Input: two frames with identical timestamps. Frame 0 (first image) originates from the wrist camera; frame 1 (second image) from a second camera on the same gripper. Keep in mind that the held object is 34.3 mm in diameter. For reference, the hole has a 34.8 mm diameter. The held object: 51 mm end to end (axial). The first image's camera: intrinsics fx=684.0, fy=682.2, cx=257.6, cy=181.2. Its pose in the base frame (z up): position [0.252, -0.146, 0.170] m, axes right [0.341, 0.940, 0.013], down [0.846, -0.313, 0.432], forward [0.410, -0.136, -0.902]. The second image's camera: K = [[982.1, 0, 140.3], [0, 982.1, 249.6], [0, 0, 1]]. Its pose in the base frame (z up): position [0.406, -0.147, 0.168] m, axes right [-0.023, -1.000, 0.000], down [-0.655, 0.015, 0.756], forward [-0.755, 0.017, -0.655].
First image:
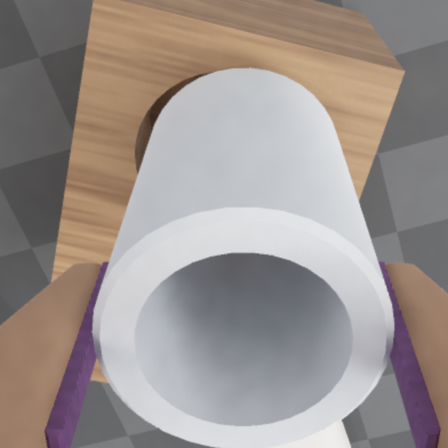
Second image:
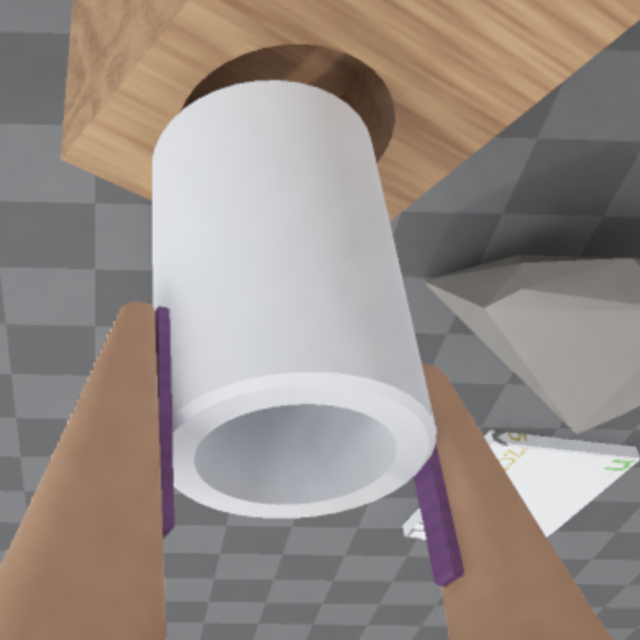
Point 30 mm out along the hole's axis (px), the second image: x=305, y=277
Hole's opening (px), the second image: x=284, y=132
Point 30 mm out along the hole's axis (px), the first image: x=221, y=239
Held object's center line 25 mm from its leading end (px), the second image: x=275, y=291
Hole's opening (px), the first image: x=226, y=159
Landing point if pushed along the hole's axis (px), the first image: x=244, y=146
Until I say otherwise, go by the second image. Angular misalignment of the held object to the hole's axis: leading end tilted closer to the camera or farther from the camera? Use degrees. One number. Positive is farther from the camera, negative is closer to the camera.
0
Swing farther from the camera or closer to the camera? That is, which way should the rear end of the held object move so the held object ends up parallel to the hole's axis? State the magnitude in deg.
0°
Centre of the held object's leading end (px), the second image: x=261, y=166
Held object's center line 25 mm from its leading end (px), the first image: x=244, y=229
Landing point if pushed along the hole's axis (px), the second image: x=258, y=139
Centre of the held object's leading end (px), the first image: x=244, y=160
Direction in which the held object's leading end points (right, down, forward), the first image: [-0.02, -0.44, 0.90]
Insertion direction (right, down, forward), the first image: [-0.01, -0.43, 0.90]
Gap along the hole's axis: 6.4 mm
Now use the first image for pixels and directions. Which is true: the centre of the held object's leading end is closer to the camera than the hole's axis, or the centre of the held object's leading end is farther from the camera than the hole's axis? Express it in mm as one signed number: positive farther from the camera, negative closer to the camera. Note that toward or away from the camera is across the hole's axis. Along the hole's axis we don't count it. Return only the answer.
-2.8
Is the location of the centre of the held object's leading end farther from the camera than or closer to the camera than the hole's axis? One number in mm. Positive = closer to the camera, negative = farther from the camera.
2.8
